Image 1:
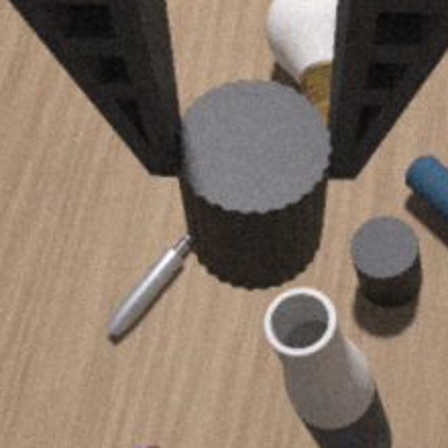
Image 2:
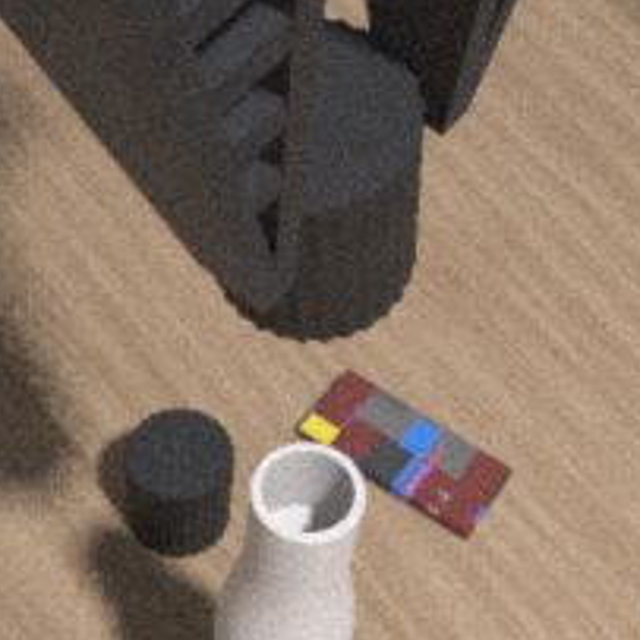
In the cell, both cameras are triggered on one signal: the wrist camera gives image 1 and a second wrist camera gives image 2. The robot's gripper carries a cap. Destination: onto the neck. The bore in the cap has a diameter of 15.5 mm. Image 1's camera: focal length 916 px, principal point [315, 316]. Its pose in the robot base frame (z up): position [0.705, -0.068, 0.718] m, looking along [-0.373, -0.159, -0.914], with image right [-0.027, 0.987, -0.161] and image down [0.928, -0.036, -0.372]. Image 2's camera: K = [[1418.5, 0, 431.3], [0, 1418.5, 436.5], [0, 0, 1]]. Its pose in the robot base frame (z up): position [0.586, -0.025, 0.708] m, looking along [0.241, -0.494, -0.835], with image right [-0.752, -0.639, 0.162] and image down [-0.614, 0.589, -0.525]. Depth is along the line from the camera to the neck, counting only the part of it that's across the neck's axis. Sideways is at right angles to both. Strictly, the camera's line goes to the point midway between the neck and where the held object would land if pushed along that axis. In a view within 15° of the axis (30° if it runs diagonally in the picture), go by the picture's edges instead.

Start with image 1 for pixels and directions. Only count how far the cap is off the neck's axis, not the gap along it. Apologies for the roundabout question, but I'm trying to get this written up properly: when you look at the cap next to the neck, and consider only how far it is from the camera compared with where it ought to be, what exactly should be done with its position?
Move it farther from the camera
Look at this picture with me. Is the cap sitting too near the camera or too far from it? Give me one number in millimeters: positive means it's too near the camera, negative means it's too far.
+3.7 mm
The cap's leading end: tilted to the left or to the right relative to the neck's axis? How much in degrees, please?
Left, 11°
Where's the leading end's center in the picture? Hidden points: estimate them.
[255, 230]
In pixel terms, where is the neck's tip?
[299, 321]
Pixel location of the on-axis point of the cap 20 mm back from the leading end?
[252, 159]
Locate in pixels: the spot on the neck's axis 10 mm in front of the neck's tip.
[290, 301]
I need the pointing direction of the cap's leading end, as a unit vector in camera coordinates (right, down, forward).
[-0.04, 0.39, 0.92]
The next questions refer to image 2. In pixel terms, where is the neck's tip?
[308, 490]
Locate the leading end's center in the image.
[314, 252]
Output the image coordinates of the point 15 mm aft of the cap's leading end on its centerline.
[308, 168]
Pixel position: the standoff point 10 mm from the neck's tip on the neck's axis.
[315, 450]
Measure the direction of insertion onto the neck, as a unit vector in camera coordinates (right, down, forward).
[-0.16, 0.53, 0.84]
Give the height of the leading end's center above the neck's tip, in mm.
46.3 mm
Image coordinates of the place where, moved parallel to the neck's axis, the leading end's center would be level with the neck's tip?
[280, 481]
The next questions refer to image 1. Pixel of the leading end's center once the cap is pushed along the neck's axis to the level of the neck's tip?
[306, 336]
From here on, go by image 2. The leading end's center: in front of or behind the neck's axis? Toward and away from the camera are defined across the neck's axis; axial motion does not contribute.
Behind
